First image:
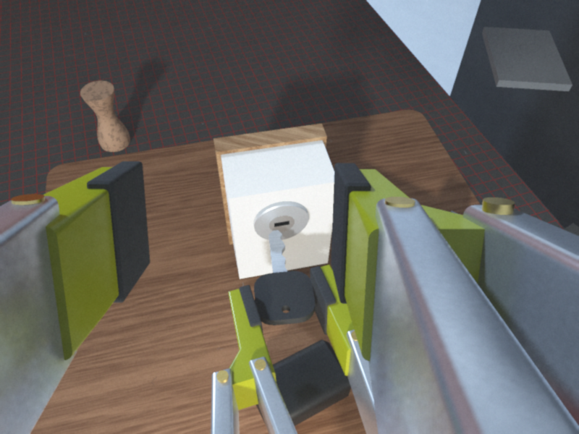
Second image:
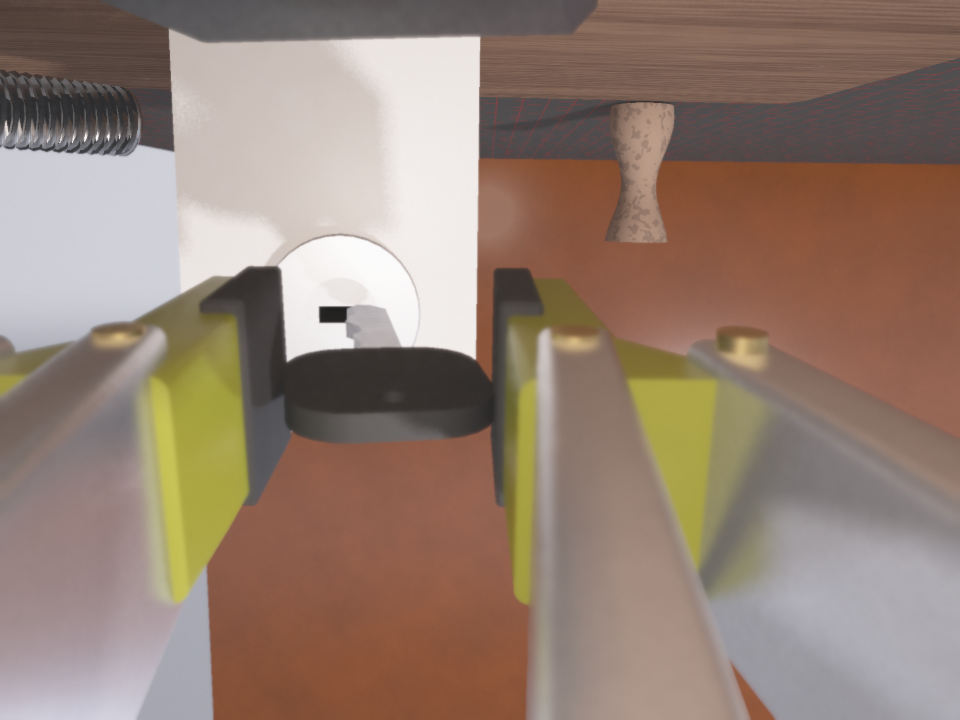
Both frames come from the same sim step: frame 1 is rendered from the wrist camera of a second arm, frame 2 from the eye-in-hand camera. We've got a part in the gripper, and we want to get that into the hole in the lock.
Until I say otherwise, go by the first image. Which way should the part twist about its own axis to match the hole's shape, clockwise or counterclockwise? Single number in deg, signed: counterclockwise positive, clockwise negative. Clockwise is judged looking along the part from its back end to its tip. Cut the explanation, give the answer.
0
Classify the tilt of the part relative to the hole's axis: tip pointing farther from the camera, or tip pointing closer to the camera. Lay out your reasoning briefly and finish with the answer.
If it were straight, the part would be seen about 54° from end-on
It's seen about 46° from end-on
Its back end leans 54 - 46 = 8° closer to the camera, so its tip points farther from the camera
Final answer: Farther
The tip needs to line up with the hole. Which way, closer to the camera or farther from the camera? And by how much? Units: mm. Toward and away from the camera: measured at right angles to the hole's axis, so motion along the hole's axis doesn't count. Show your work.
Tip at x=275, y=232, hole at x=281, y=223
Gap along the axis ≈ 4.0 mm
Pushed straight in, it lands at x=274, y=226
Its miss has a component of 0.4 px farther from the camera
Scale that way ≈ 1.13 px/mm
Offset = 0.4 / 1.13 = 0.4 mm
Final answer: Closer, 0.4 mm
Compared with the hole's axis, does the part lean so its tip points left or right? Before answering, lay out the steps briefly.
Tip at x=275, y=232
50 mm back along its center line: x=285, y=310
If it were straight, that would be at x=296, y=316
The difference has a component of 9.0 px left
At about 2.19 px/mm, that's 9.0 / 2.19 = 4.1 mm
Its back end leans asin(4.1 / 50) = 5° that way, so its tip points right
Final answer: Right
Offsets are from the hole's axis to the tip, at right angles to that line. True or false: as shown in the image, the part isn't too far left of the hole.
False
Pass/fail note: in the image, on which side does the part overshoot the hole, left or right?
Left
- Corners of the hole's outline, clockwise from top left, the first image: x=274, y=223, x=289, y=220, x=289, y=224, x=274, y=227
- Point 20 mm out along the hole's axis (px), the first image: x=289, y=254
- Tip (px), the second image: x=362, y=312
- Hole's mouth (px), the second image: x=341, y=314
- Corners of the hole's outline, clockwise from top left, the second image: x=318, y=305, x=363, y=305, x=363, y=323, x=318, y=323
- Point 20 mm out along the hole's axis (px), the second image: x=334, y=329
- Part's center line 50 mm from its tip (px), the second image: x=393, y=409
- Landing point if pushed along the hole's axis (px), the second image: x=363, y=309
